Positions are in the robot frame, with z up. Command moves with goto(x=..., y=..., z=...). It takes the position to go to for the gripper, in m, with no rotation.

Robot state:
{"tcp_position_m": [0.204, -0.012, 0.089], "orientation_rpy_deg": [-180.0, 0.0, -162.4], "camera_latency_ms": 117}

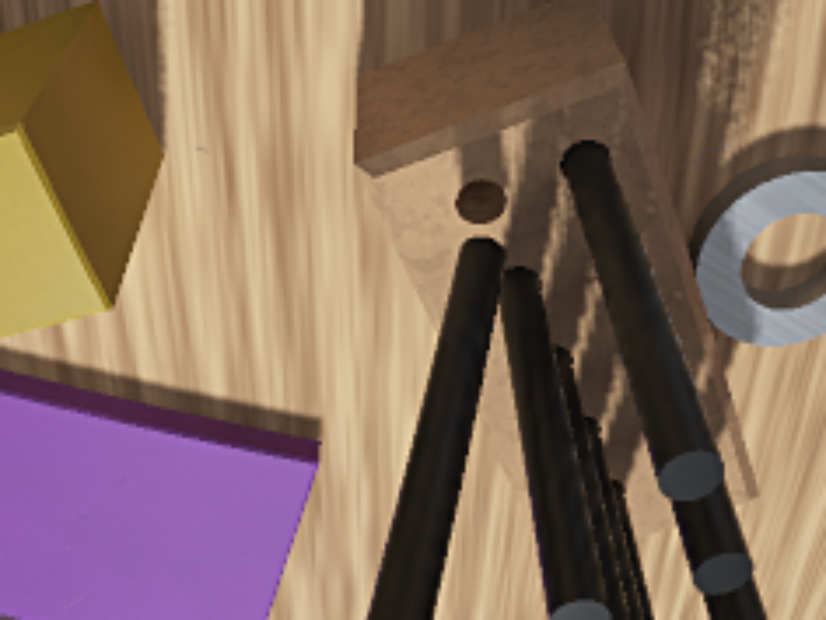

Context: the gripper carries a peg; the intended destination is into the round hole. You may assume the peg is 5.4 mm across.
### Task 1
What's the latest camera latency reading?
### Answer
117 ms
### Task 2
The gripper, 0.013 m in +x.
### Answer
goto(x=0.217, y=-0.012, z=0.089)
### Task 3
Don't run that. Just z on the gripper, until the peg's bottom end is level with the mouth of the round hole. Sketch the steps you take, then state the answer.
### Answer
Now at [0.204, -0.012, 0.089]
Move by [0.000, 0.000, -0.006]
x: 0.204 + 0.000 = 0.204
y: -0.012 + 0.000 = -0.012
z: 0.089 - 0.006 = 0.083
Answer: goto(x=0.204, y=-0.012, z=0.083)
